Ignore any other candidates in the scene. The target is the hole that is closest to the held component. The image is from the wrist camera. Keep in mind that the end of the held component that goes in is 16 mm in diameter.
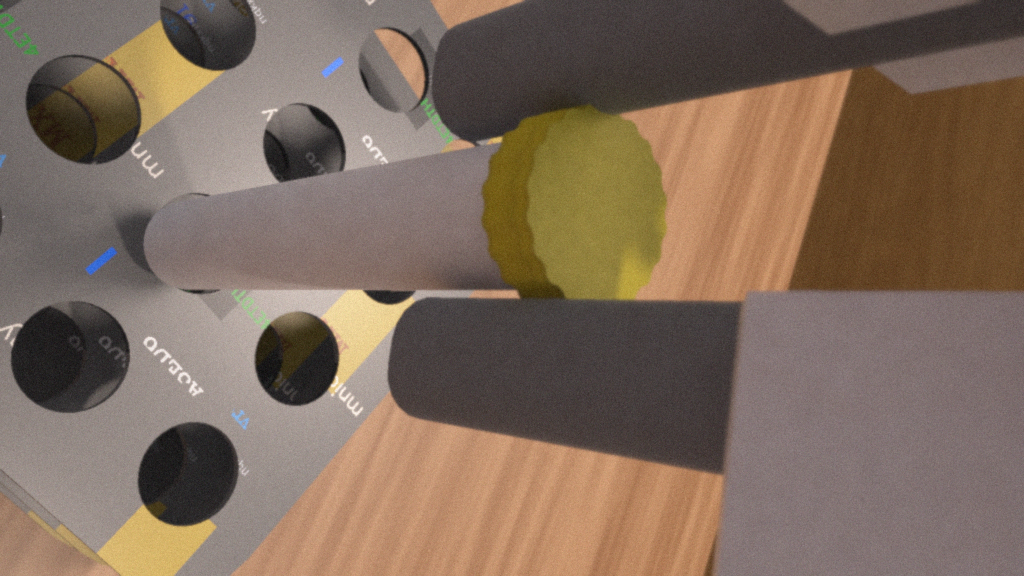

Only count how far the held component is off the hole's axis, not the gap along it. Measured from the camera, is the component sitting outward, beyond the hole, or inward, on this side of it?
Inward

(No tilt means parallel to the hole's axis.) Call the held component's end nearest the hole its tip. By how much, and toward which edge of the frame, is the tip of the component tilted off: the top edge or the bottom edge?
2° toward the top edge

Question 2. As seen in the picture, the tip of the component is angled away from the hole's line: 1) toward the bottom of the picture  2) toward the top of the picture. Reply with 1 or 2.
2
